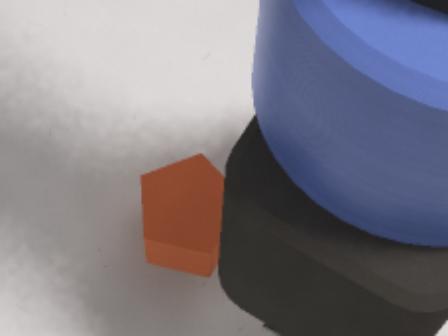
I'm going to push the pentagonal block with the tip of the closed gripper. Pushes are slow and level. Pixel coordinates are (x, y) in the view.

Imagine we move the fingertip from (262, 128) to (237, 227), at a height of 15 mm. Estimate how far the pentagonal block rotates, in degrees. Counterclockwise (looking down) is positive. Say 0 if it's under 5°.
-33
